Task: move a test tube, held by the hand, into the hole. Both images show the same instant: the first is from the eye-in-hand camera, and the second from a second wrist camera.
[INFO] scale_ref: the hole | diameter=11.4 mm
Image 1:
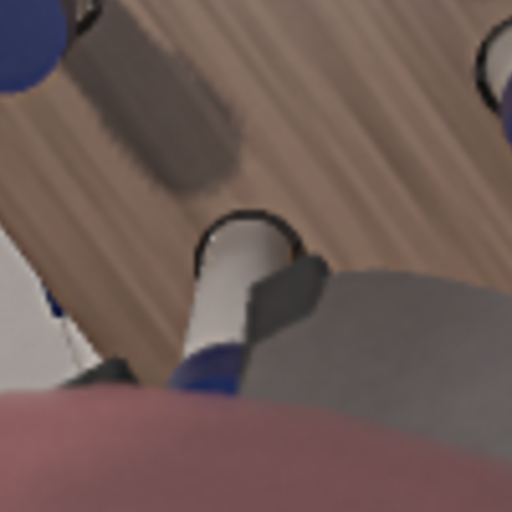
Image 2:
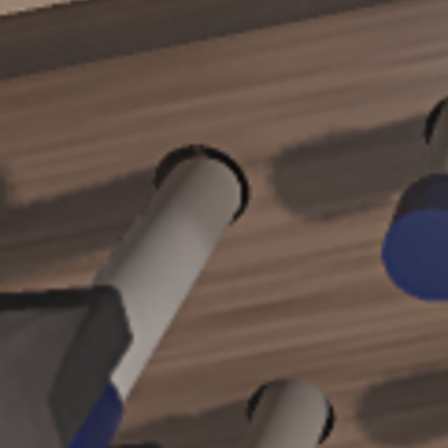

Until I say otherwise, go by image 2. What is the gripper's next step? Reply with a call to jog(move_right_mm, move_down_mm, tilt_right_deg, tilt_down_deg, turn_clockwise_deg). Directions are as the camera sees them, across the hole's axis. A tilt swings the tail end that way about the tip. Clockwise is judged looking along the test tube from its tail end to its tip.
jog(-0.6, 0.1, 0, 0, 0)
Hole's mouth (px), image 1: (251, 264)
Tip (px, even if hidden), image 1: (247, 260)
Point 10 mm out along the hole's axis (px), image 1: (248, 289)
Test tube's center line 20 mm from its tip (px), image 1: (242, 313)
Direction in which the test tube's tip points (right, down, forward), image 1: [-0.03, -0.19, 0.98]
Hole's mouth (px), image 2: (202, 187)
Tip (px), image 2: (206, 187)
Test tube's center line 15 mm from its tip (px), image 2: (169, 243)
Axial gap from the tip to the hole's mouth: 0.2 mm
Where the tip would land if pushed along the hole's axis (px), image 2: (206, 187)
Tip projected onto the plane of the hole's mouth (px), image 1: (247, 260)
